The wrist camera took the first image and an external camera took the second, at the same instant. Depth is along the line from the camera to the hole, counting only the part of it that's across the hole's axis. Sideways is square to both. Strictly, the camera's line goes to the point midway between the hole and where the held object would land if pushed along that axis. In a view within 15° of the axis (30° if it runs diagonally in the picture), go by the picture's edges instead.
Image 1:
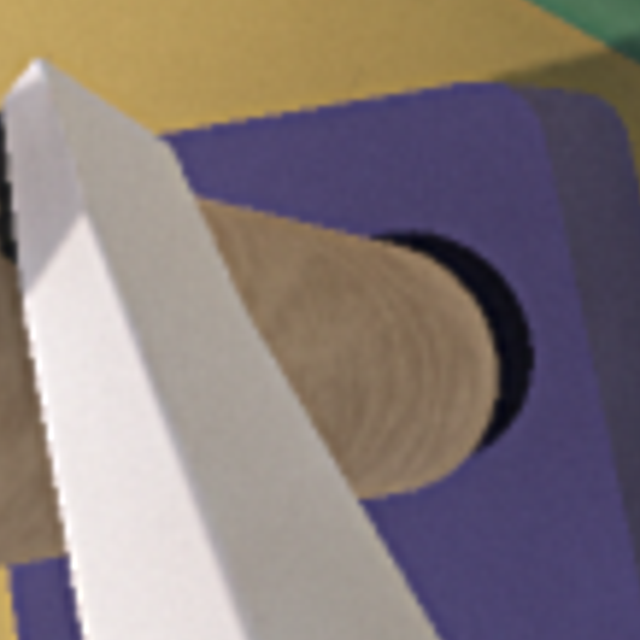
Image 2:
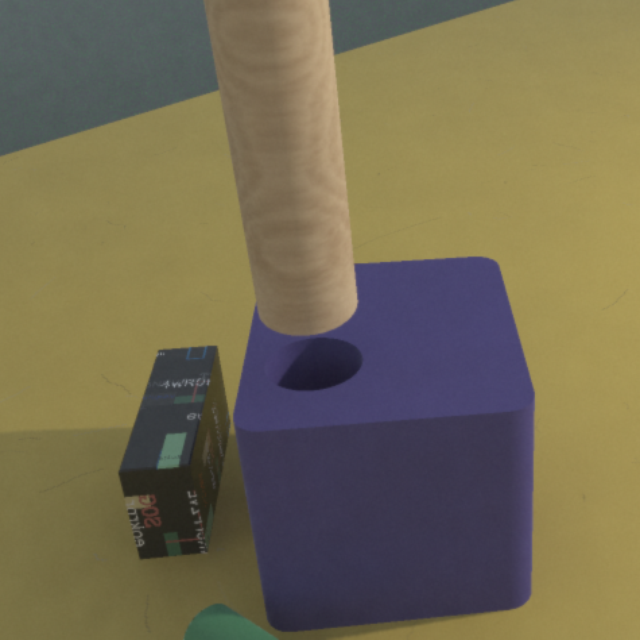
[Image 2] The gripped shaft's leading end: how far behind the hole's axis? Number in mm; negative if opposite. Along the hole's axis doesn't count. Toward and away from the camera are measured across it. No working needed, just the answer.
0.0
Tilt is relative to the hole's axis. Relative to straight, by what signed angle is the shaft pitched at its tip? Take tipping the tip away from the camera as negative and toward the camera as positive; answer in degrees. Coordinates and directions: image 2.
-7°
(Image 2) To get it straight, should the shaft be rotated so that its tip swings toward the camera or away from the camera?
Toward the camera
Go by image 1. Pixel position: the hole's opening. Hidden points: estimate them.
(415, 346)
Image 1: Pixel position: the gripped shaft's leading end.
(373, 365)
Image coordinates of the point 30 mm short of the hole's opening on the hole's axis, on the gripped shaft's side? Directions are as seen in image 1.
(353, 374)
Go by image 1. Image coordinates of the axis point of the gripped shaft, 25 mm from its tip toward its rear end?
(308, 363)
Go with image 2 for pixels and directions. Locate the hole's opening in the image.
(314, 363)
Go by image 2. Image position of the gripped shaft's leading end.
(308, 305)
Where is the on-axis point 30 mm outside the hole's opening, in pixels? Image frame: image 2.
(304, 277)
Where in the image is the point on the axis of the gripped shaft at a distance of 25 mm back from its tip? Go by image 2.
(298, 234)
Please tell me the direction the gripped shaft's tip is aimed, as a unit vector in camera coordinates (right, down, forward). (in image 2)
[-0.01, 0.81, 0.58]
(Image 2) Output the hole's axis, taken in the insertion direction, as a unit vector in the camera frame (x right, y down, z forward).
[0.01, 0.88, 0.47]
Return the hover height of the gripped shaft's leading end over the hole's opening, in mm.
20.6 mm
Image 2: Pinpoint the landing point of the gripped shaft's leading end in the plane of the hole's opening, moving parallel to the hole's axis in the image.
(314, 362)
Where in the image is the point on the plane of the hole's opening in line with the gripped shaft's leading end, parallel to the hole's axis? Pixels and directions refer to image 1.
(414, 346)
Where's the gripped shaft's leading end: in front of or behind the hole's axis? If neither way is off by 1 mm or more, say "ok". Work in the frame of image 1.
ok
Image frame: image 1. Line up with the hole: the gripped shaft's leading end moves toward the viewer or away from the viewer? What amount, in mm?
Toward, 0.2 mm
